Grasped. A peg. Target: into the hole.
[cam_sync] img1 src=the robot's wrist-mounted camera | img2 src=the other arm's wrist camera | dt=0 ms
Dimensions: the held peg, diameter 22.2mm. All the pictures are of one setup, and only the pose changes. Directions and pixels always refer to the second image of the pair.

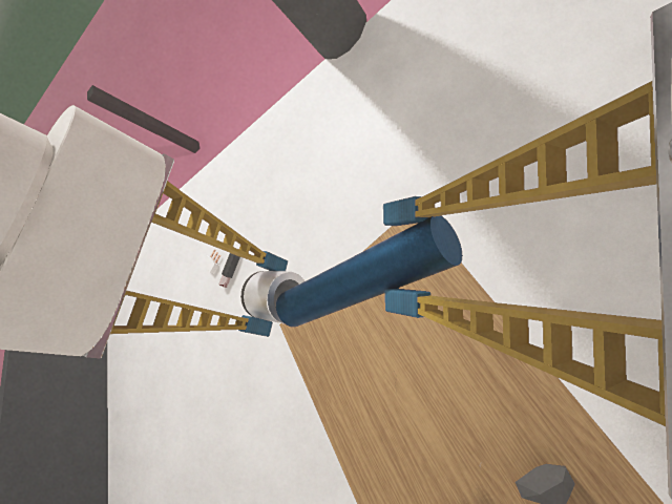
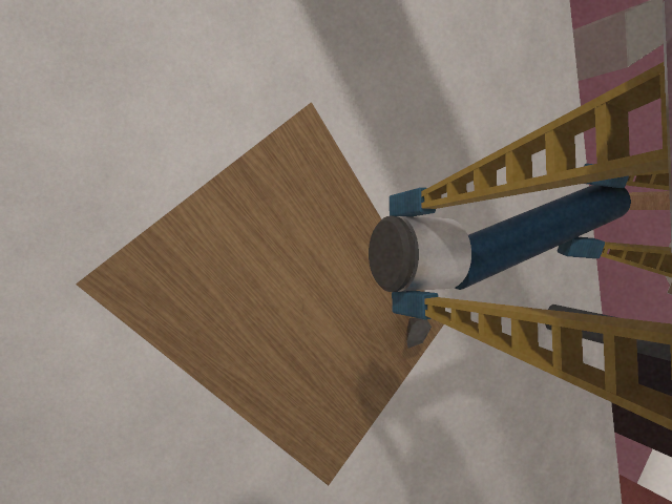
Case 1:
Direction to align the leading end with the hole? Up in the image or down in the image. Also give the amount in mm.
6.4 mm up
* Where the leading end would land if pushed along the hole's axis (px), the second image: (444,267)

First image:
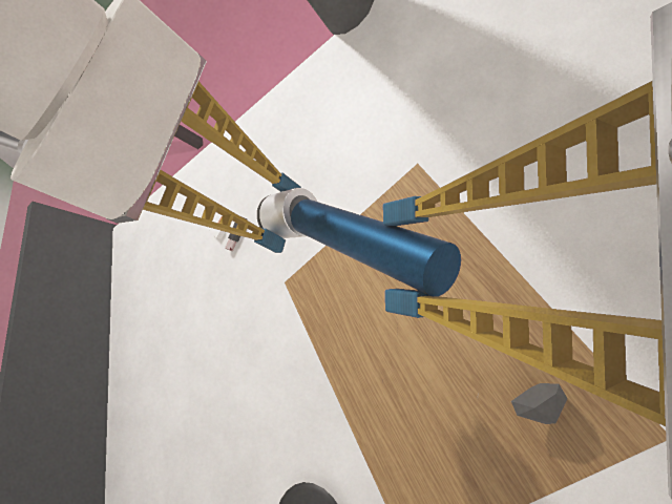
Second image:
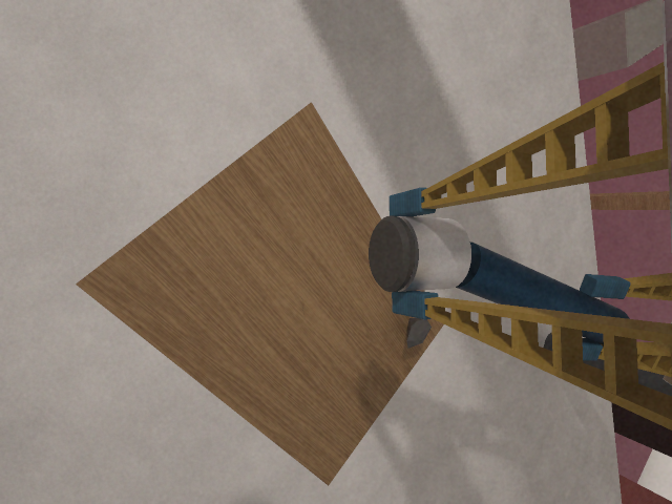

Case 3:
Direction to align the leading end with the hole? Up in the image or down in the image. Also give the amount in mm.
4.9 mm up
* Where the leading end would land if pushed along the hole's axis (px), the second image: (448,264)

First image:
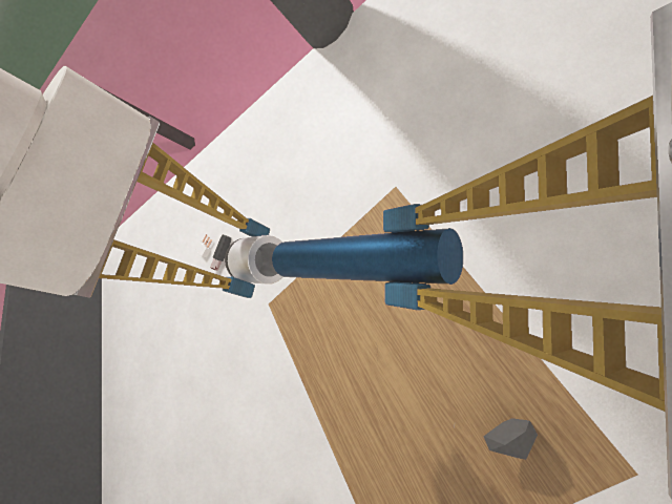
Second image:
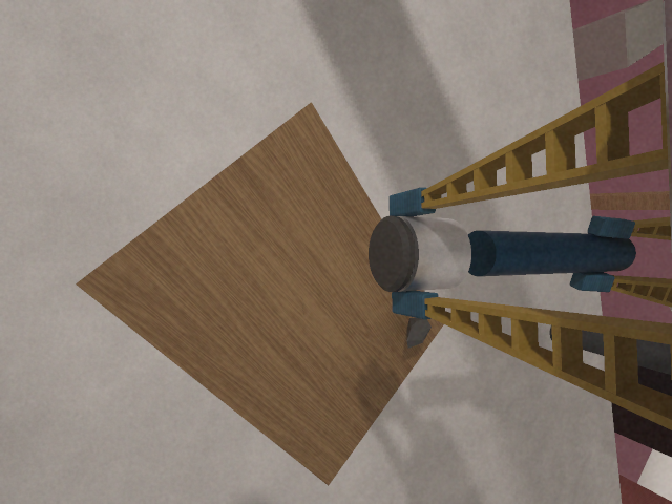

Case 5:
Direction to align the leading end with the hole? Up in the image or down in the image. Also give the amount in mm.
0.0 mm
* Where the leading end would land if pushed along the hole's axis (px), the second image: (445,253)

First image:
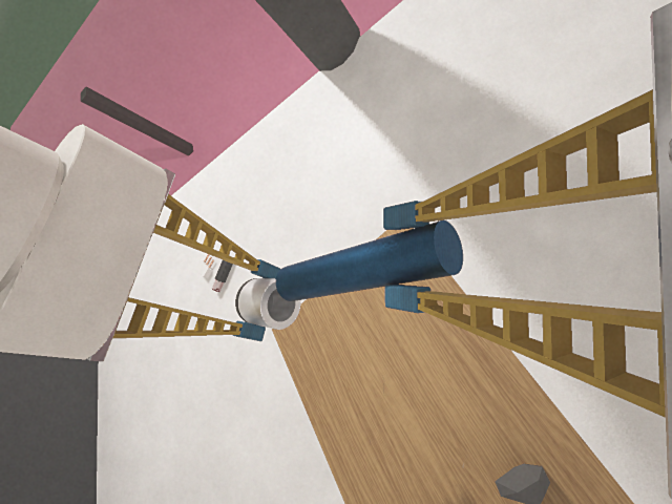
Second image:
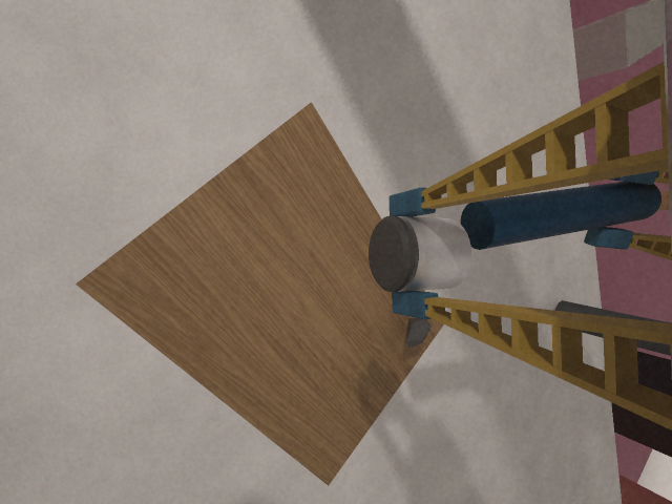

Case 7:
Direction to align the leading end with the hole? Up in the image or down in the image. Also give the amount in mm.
13.0 mm down
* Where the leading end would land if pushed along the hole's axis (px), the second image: (455,224)

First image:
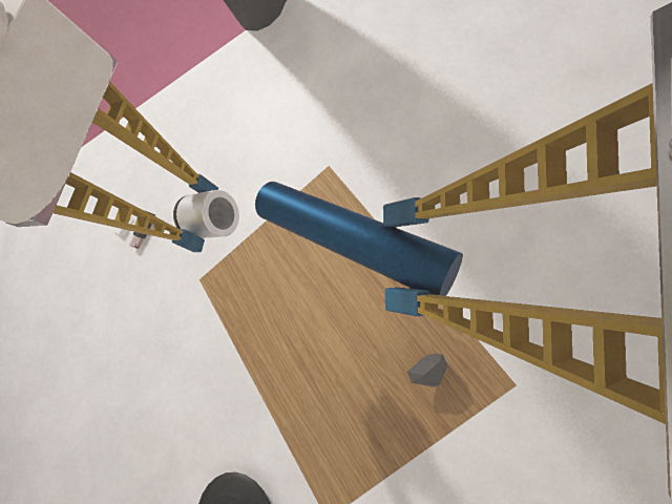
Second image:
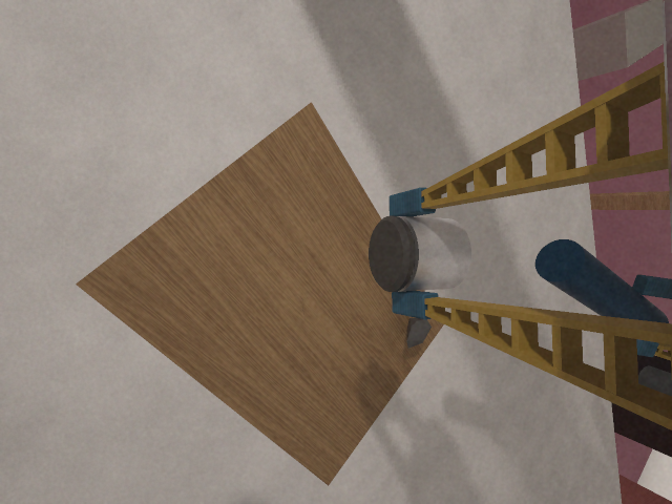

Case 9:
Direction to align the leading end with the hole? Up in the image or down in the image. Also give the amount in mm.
3.6 mm up
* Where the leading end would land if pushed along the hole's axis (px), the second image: (468,261)
